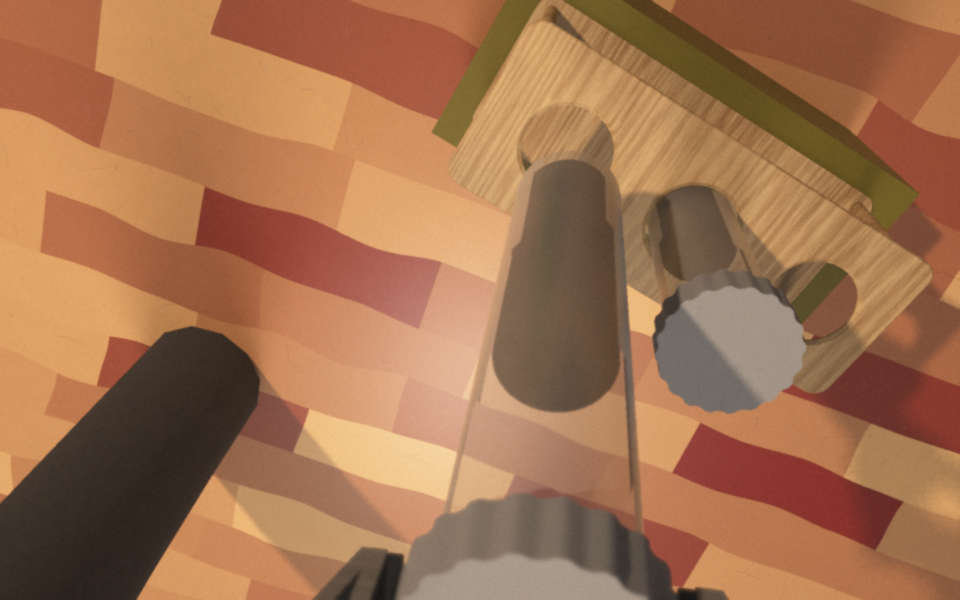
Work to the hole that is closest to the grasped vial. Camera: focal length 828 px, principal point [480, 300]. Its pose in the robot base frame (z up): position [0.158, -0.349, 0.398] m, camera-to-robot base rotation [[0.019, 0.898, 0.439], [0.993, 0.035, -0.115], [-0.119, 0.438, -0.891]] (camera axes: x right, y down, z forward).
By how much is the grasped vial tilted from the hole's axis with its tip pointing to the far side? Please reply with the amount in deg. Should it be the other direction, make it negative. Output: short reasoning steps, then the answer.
Tip at [568, 199]
50 mm back along its center line: [560, 291]
If it were straight, that would be at [562, 281]
The difference has a component of 10.3 px to the far side
At about 4.52 px/mm, that's 10.3 / 4.52 = 2.3 mm
Its tail end leans asin(2.3 / 50) = 3° that way, so its tip points to the near side
Answer: -3
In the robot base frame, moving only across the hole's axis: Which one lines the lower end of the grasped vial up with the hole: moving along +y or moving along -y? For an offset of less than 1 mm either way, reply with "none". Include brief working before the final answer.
Move right ≈ -1.3 mm, along [0.05, 1.00, 0.00]
Move to the far side ≈ 0.0 mm, along [1.00, -0.05, 0.00]
y: -1.3 × 1.0 + 0.0 × -0.05 = -1.3 mm
Answer: -y
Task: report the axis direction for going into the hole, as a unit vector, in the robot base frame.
[0.00, 0.00, -1.00]
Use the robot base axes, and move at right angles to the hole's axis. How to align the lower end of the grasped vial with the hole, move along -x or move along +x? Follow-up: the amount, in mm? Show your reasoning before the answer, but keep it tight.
Move right ≈ -1.3 mm, along [0.05, 1.00, 0.00]
Move to the far side ≈ 0.0 mm, along [1.00, -0.05, 0.00]
x: -1.3 × 0.05 + 0.0 × 1.0 = -0.1 mm
Answer: -x, 0.1 mm
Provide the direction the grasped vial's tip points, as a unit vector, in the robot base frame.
[-0.05, 0.00, -1.00]
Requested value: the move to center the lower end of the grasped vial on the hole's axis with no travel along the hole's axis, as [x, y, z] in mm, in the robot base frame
[-0.1, -1.3, 0.0]
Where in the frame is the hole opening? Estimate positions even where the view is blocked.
[567, 152]
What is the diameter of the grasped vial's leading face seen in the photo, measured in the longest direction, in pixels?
93 px
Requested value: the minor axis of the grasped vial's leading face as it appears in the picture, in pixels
86 px
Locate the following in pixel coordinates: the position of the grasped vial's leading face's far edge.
[564, 241]
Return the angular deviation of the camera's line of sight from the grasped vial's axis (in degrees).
22°
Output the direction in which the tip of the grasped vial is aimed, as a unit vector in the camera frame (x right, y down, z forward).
[0.12, -0.48, 0.87]
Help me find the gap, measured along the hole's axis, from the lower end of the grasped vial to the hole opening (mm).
41.7 mm
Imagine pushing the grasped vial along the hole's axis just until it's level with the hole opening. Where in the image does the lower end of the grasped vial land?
[571, 153]
